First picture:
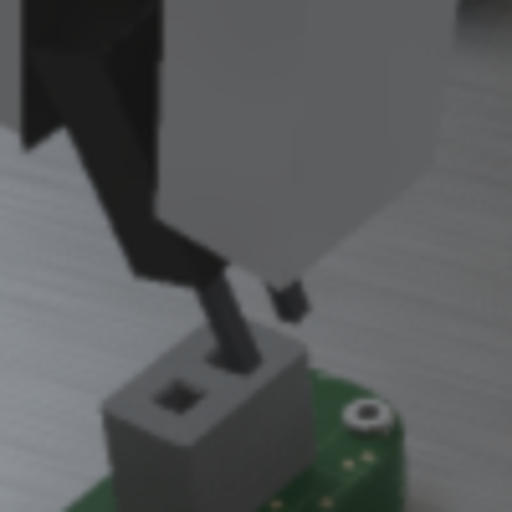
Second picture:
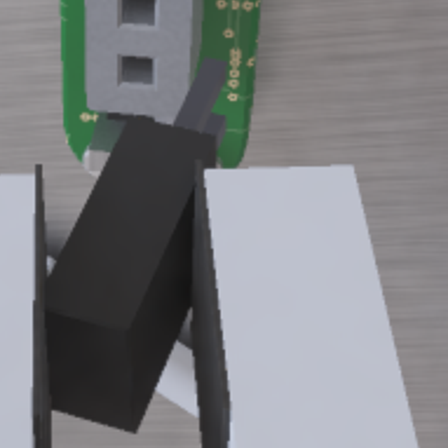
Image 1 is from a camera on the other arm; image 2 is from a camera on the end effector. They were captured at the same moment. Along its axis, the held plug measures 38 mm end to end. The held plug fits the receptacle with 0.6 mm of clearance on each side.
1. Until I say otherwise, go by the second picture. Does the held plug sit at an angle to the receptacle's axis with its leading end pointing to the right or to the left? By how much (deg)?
right, 11°
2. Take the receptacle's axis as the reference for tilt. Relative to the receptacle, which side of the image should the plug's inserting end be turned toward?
Left
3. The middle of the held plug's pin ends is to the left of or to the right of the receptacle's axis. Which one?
right
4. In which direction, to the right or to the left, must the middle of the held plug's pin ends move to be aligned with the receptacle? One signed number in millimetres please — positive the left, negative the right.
9.5
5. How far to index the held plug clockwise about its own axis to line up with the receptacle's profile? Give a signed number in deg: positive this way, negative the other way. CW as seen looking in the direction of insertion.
1
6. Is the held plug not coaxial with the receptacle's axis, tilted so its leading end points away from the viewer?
no
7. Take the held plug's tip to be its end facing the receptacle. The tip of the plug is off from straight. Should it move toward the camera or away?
away
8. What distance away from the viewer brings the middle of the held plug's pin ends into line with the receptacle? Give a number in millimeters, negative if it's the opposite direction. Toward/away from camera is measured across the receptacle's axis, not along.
1.3
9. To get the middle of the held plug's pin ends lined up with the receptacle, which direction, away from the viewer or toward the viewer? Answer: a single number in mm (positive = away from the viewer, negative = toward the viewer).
1.3
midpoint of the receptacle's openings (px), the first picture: (204, 375)
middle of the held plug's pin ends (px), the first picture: (271, 341)
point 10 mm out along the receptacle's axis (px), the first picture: (194, 293)
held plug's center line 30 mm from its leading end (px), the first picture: (158, 75)
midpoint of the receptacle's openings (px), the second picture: (137, 43)
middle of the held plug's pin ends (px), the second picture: (215, 94)
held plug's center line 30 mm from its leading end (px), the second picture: (117, 305)
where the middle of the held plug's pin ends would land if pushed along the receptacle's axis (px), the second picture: (223, 51)
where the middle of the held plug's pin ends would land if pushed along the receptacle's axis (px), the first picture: (278, 409)
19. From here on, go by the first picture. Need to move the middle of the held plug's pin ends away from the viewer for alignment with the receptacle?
yes
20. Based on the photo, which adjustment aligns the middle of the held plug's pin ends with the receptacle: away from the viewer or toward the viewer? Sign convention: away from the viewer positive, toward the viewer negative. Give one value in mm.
6.7
